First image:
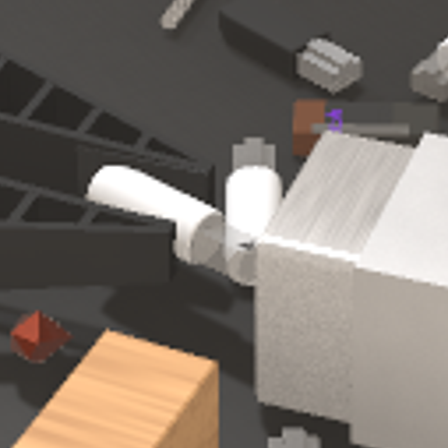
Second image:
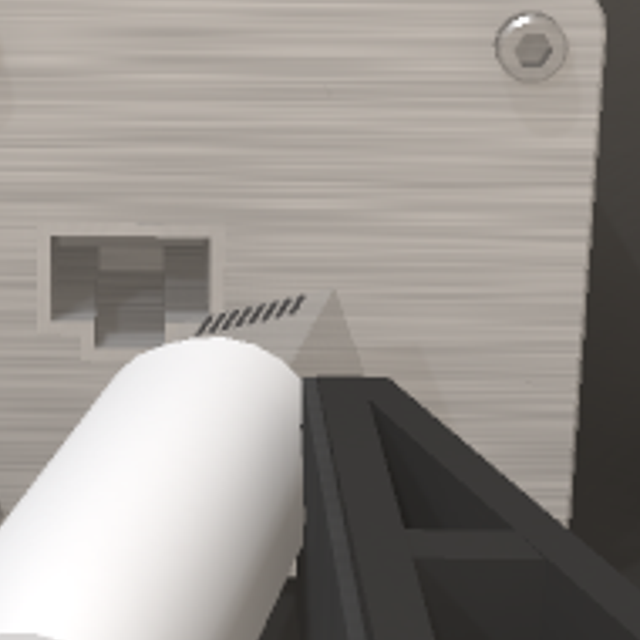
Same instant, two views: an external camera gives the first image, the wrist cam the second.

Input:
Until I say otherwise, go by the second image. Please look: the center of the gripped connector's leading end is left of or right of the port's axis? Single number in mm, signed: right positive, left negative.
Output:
10.0

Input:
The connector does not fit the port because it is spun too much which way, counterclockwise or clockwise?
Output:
counterclockwise

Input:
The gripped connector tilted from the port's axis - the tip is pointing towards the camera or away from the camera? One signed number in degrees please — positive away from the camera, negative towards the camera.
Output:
2

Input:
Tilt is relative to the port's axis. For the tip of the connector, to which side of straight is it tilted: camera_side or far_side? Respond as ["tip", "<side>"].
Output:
["tip", "far_side"]

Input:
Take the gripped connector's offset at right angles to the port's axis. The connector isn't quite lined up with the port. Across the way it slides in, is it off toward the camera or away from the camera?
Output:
away

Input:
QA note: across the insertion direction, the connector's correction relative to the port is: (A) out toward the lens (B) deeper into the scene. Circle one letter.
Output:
A

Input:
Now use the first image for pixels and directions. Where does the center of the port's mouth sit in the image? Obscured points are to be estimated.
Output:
(304, 242)

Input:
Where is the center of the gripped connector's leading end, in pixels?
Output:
(254, 261)

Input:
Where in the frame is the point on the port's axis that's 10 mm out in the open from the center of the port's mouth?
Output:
(266, 234)

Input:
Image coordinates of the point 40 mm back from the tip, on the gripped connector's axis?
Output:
(131, 201)

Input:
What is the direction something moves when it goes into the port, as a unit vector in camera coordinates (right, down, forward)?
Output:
[0.96, 0.15, -0.24]

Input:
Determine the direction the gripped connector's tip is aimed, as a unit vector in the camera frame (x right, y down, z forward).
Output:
[0.83, 0.28, -0.48]

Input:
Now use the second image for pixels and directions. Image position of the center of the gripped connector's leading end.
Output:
(273, 346)

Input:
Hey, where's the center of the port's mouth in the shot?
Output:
(130, 279)

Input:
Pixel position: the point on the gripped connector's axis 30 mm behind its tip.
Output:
(146, 554)

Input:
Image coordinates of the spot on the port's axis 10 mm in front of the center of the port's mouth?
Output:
(130, 335)

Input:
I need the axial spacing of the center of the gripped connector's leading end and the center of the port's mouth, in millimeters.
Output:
9.5 mm

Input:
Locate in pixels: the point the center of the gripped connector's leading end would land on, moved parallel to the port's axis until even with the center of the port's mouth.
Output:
(265, 291)

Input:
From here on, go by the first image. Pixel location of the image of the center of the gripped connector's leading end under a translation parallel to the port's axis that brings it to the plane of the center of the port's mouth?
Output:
(290, 269)
